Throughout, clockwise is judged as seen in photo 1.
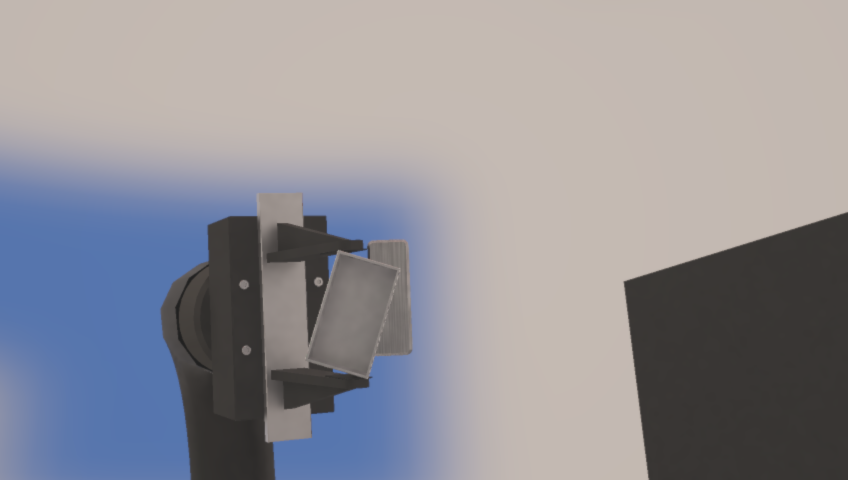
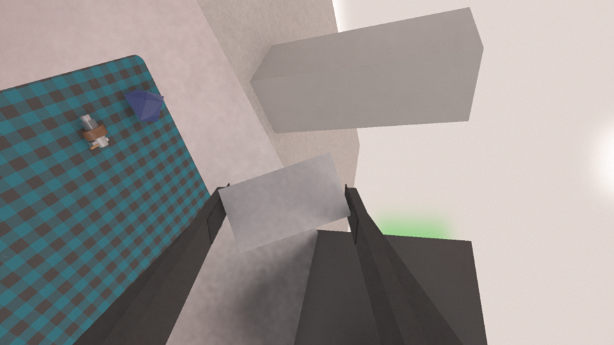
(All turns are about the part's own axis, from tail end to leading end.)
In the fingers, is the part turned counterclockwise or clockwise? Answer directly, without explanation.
clockwise
